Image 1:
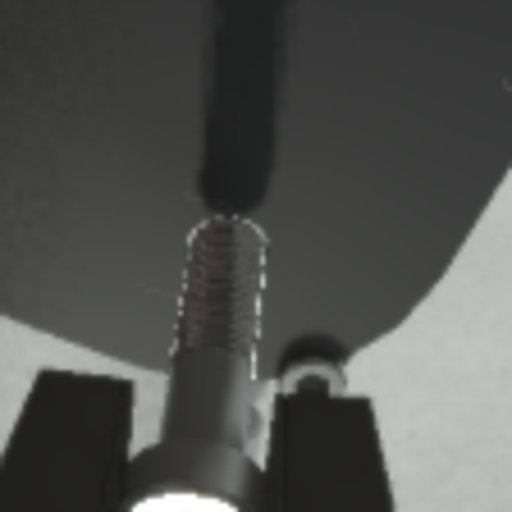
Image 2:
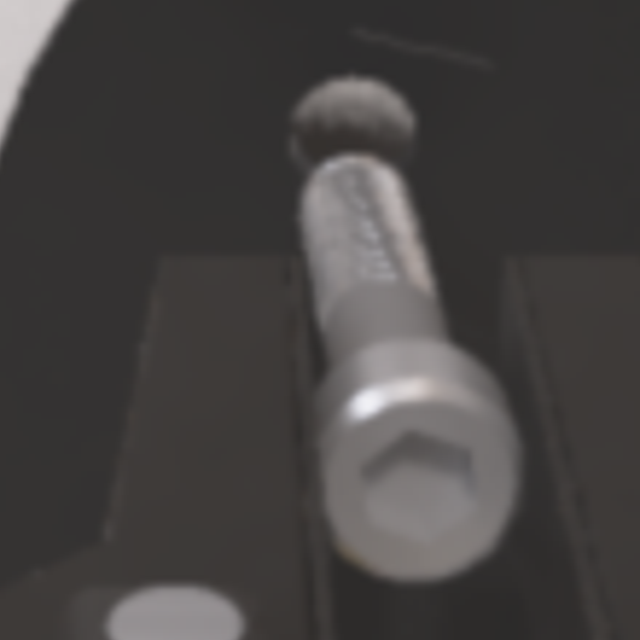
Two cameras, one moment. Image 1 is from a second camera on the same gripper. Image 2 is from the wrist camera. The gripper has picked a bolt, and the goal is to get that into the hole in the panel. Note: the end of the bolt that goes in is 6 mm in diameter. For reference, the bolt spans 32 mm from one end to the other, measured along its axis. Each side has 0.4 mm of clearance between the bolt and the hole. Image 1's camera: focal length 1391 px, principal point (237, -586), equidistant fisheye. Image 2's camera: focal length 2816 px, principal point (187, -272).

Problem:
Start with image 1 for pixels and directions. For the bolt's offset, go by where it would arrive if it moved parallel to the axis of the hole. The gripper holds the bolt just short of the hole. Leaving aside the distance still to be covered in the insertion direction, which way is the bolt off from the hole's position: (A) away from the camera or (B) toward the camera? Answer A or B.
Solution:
B
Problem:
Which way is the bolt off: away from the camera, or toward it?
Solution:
toward
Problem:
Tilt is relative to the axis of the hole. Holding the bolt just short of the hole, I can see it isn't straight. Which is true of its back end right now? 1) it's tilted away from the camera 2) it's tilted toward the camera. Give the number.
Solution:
1
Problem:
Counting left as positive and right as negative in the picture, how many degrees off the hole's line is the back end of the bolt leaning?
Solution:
4°
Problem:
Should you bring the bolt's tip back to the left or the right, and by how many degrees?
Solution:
The left, 4°
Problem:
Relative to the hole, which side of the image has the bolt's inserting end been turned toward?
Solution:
Right
